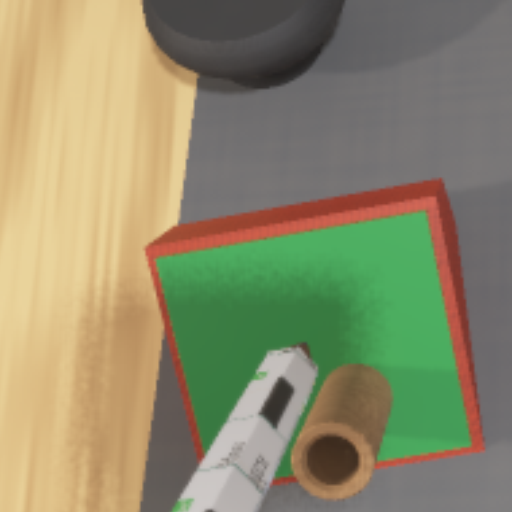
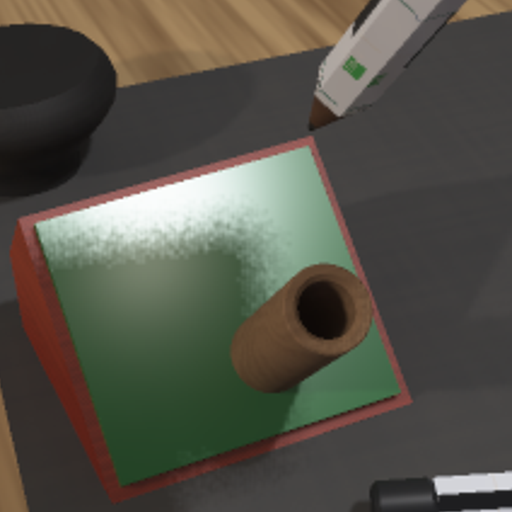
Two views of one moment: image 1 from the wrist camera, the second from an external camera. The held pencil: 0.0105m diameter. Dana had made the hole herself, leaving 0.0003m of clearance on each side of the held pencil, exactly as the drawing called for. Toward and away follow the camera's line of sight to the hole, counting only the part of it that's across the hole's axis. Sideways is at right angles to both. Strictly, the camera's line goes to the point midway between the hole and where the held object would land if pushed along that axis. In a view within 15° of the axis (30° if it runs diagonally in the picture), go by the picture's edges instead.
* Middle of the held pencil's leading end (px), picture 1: (304, 344)
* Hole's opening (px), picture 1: (332, 462)
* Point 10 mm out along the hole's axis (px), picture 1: (325, 480)
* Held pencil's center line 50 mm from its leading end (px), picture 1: (257, 435)
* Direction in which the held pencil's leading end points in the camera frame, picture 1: [0.01, -0.26, 0.97]
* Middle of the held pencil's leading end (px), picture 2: (310, 128)
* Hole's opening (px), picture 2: (328, 308)
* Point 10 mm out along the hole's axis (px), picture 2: (345, 295)
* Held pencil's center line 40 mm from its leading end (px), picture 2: (390, 31)
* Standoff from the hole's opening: 14.8 mm
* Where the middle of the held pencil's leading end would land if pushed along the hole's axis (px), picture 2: (288, 156)
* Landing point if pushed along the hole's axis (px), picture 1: (316, 324)
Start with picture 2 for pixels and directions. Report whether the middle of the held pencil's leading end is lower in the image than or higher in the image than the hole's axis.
Higher
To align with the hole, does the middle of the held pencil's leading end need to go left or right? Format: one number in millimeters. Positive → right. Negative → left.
6.8
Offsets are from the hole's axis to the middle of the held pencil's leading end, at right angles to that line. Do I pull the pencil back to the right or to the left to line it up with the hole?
right
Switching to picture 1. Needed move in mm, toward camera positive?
-25.5 mm
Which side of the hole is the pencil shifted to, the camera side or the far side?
The camera side, 25.5 mm.
